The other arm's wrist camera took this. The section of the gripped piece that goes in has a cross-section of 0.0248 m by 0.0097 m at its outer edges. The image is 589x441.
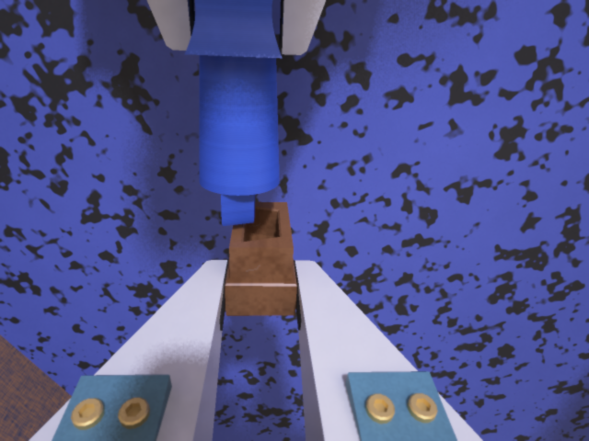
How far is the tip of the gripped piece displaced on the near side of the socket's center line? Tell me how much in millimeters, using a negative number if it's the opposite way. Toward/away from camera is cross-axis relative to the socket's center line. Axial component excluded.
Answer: -3.4

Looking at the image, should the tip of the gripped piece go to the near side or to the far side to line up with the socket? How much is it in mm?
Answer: 3.4 mm to the near side

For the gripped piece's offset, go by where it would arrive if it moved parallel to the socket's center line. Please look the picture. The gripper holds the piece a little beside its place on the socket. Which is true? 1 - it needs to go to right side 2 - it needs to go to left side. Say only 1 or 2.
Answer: 1

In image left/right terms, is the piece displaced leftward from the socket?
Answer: Yes

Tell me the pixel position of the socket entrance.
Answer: (261, 221)

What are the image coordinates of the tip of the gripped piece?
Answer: (240, 210)

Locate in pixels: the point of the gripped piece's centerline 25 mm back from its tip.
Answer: (239, 136)

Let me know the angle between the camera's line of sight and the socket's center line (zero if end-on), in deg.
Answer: 64

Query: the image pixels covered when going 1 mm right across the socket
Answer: 3.0

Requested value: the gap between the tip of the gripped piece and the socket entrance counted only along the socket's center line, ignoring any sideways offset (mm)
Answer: 2.5

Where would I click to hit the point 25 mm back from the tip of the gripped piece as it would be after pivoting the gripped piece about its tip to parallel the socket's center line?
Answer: (239, 136)

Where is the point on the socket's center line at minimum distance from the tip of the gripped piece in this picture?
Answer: (262, 215)

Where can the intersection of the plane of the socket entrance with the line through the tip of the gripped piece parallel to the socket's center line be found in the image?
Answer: (240, 217)
